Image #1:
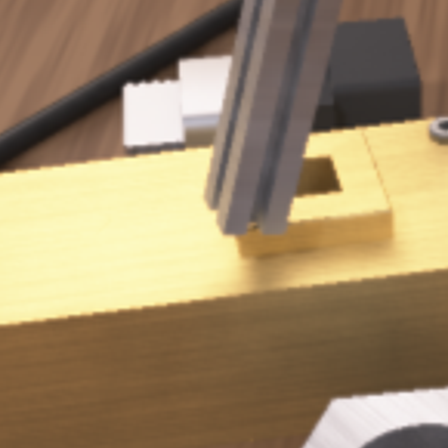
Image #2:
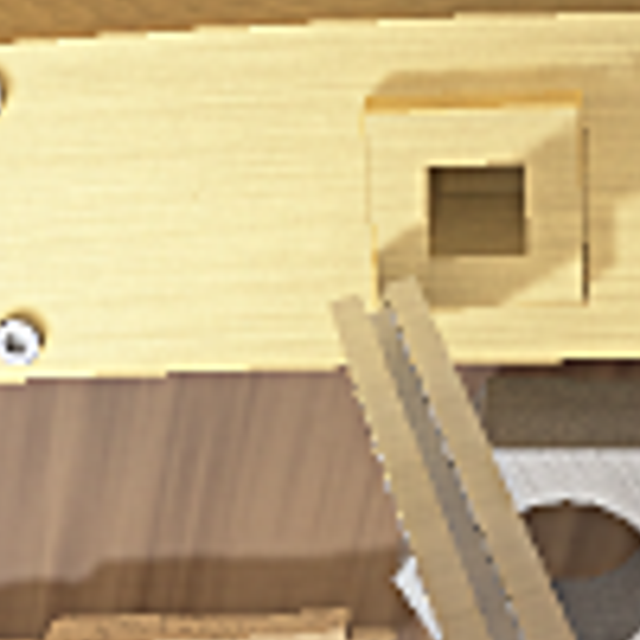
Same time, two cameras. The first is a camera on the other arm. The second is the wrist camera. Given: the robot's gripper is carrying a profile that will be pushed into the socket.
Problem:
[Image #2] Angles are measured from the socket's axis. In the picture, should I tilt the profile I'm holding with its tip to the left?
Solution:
No
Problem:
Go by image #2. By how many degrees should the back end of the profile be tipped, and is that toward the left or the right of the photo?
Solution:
14°, toward the left.
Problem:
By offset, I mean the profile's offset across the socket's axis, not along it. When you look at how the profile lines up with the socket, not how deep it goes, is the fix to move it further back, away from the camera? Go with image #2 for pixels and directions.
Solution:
No
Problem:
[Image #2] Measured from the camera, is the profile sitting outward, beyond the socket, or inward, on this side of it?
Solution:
Outward
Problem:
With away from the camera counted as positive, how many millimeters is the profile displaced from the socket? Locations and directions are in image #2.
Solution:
15 mm
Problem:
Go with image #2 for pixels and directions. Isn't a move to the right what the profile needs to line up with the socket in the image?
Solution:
Yes
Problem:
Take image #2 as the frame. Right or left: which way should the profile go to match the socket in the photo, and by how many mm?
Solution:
Right, 8 mm
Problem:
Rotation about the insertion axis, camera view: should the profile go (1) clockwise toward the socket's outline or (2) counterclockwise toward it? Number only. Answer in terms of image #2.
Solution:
1
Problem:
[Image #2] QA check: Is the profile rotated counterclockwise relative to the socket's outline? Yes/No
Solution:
Yes
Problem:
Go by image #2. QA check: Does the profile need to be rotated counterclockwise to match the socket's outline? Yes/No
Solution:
No
